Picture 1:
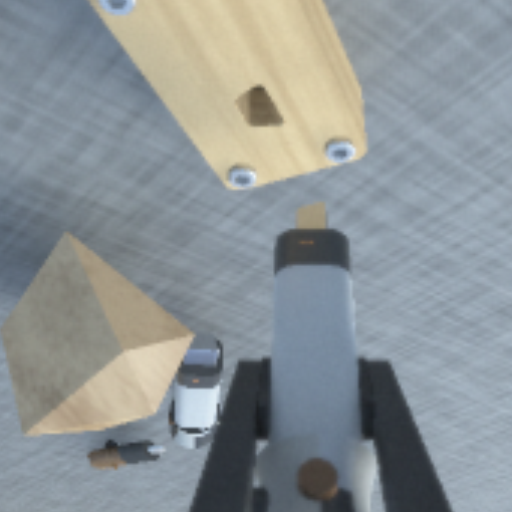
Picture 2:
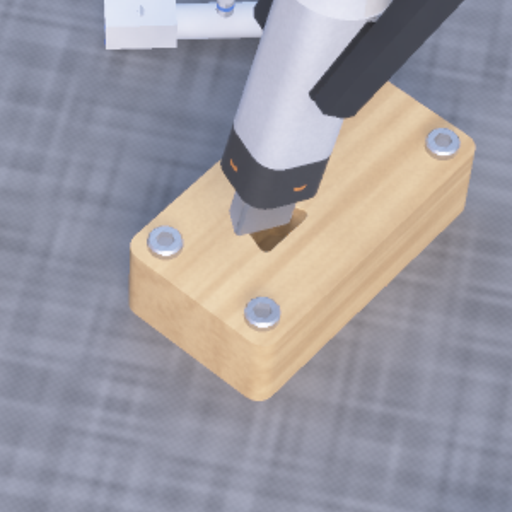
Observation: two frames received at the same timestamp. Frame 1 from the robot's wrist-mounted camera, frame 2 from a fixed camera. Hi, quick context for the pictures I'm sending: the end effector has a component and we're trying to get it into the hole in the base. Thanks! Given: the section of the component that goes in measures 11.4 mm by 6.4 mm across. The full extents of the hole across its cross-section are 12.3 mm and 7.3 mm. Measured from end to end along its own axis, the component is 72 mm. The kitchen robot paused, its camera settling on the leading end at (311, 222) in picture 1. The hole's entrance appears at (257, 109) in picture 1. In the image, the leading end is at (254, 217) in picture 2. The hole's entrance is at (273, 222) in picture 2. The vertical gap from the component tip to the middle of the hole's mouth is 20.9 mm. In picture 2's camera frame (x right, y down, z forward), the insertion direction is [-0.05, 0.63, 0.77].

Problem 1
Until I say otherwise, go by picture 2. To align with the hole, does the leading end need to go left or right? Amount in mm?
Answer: 3.4 mm right
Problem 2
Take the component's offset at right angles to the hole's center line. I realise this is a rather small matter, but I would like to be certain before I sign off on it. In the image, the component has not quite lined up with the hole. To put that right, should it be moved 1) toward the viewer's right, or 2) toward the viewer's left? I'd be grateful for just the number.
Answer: 1
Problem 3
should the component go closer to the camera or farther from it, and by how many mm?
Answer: farther from the camera, 14.8 mm
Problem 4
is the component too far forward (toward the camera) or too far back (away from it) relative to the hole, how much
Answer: too far forward, 14.8 mm
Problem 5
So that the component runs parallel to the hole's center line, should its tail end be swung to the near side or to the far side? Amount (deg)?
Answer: 8° to the near side
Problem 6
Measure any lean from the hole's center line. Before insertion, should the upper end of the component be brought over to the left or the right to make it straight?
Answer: left
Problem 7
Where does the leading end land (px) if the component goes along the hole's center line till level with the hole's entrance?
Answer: (248, 286)
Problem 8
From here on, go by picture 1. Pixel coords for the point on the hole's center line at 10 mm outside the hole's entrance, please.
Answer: (257, 146)
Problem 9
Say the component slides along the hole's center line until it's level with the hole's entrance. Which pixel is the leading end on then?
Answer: (308, 144)
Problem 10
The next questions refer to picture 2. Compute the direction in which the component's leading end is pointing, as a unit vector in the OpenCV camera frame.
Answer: [-0.23, 0.71, 0.67]
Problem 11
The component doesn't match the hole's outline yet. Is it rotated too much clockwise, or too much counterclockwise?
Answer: It's rotated too much clockwise.
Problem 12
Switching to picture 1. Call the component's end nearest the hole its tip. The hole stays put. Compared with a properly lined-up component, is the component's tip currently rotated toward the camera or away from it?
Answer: The tip is rotated 13° away from the camera.
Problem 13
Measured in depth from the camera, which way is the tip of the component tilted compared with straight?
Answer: Away from the camera
